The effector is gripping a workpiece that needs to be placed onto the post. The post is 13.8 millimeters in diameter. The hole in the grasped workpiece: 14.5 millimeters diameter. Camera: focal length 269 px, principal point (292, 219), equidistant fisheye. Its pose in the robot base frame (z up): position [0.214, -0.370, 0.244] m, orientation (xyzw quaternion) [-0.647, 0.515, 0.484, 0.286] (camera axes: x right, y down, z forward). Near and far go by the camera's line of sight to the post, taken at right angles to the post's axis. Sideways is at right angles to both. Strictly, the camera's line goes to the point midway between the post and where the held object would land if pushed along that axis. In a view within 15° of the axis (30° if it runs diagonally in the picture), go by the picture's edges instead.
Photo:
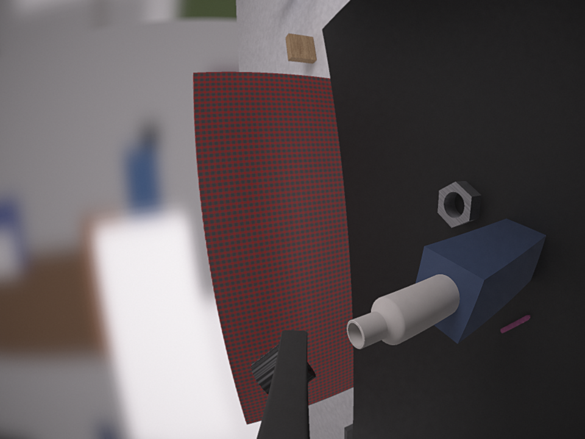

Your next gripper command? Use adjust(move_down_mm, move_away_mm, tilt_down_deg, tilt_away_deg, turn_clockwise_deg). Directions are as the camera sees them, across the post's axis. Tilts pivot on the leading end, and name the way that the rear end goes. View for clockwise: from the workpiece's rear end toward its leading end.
adjust(-1.6, -2.9, -21, -26, 0)

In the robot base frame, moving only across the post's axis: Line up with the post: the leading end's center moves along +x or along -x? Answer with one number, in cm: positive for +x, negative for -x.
+0.3

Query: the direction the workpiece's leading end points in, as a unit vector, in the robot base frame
[0.54, 0.03, -0.84]

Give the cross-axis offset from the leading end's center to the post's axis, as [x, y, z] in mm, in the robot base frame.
[3.3, -0.6, 0.0]

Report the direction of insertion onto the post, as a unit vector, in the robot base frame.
[0.00, 0.00, -1.00]
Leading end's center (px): (299, 358)
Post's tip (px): (355, 334)
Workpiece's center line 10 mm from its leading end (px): (281, 372)
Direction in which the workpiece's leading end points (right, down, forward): [0.76, -0.63, 0.16]
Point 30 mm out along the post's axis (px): (291, 356)
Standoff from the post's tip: 2.6 cm
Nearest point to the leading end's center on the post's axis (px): (300, 354)
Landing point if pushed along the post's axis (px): (353, 339)
